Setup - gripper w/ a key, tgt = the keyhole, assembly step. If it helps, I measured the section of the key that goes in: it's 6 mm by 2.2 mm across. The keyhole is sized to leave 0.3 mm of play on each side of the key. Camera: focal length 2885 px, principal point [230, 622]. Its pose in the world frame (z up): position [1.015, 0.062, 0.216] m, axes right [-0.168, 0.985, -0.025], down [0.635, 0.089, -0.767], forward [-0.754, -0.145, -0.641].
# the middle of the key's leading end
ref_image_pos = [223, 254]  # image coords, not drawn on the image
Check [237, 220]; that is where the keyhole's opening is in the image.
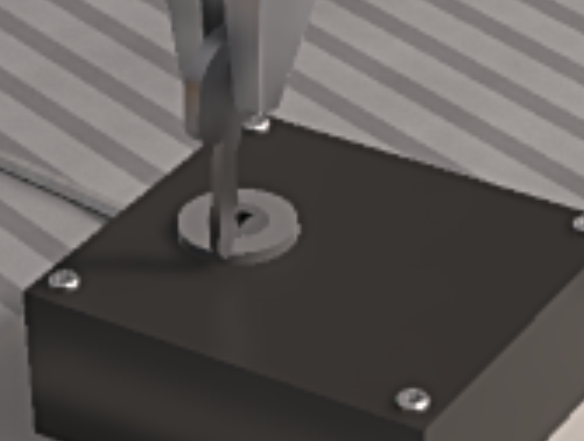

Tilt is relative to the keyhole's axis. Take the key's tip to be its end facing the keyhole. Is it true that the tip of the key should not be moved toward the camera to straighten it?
No
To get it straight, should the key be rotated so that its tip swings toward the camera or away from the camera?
Toward the camera
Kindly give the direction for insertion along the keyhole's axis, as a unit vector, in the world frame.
[0.00, 0.00, -1.00]
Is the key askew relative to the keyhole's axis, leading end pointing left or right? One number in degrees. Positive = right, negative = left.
-3
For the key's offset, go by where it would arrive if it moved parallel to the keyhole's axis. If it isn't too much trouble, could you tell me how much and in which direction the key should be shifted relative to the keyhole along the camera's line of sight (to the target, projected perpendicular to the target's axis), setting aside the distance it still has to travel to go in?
12.1 mm away from the camera
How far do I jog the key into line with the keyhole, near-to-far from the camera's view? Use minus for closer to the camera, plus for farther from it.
+12.1 mm
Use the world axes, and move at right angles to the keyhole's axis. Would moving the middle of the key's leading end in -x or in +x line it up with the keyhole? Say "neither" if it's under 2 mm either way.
-x
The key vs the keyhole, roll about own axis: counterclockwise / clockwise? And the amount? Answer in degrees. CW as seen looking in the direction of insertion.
Can't tell exactly from this view: somewhere between 47° clockwise and 1° counterclockwise. I'd look again from closer, or from another side.
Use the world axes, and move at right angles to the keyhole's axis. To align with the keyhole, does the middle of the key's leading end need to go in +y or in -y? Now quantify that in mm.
+y, 0.5 mm
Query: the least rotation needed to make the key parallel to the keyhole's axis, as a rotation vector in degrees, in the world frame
[5, -9, 0]
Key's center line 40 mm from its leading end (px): [230, 82]
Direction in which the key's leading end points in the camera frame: [-0.03, 0.65, 0.76]
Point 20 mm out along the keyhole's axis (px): [235, 127]
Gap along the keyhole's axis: 0.4 mm
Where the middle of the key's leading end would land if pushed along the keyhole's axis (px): [223, 255]
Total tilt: 10°
